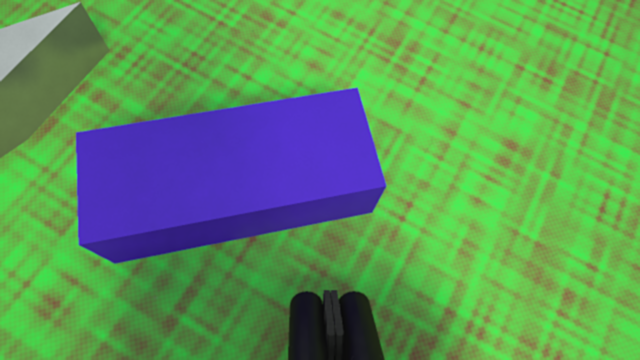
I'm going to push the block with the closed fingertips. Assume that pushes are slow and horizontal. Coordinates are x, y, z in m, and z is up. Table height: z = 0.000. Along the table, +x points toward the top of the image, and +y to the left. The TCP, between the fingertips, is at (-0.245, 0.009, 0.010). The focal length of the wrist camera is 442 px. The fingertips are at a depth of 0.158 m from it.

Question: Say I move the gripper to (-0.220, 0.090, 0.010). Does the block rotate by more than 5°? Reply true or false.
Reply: true

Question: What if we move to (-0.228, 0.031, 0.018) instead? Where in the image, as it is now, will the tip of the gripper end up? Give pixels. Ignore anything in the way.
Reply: (267, 262)
